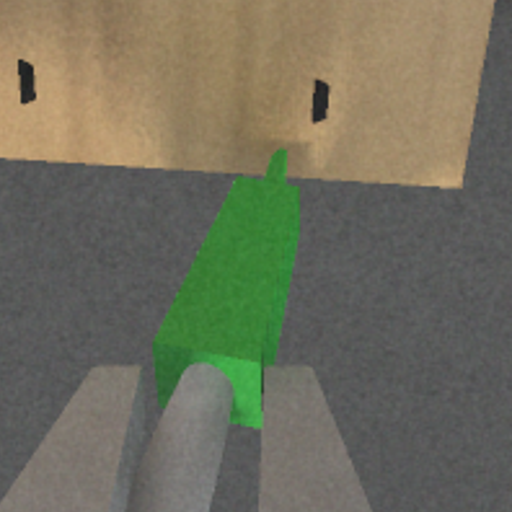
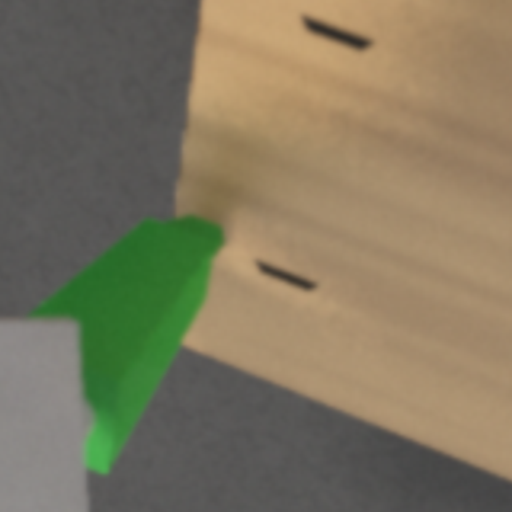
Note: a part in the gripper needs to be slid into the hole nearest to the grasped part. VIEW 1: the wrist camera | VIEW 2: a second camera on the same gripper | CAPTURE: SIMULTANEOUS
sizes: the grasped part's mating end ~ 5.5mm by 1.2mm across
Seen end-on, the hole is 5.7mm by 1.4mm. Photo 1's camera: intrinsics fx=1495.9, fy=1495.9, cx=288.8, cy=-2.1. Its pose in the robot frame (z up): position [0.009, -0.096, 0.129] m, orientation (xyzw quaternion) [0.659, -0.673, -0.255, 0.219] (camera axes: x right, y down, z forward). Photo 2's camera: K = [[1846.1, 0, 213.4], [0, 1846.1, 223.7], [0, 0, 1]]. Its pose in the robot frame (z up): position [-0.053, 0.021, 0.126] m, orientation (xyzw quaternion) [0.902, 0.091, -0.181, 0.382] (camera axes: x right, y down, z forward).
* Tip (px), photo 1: (284, 158)
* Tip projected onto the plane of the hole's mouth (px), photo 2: (207, 220)
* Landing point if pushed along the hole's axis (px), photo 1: (284, 156)
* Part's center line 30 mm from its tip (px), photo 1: (194, 426)
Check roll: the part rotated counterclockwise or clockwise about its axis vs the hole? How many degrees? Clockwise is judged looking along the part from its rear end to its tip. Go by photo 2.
Counterclockwise, 3 degrees
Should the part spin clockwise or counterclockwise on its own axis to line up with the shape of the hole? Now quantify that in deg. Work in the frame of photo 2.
Clockwise, 3 degrees
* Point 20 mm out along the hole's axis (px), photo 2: (187, 455)
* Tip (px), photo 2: (206, 222)
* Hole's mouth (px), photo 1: (320, 101)
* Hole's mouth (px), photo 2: (285, 277)
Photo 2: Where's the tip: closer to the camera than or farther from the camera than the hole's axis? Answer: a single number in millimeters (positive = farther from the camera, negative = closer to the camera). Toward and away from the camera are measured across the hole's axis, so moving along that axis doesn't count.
-1.3
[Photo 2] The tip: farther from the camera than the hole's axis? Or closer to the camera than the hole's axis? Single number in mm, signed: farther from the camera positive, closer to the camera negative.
-1.3
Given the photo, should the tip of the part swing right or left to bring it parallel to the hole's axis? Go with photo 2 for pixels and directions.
Left
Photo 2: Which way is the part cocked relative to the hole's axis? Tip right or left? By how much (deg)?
Right, 5 degrees
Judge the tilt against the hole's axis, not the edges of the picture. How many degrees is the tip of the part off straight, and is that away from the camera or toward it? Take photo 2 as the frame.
10°, away from the camera
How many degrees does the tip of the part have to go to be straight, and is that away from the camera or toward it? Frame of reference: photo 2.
10°, toward the camera
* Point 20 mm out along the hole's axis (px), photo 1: (314, 269)
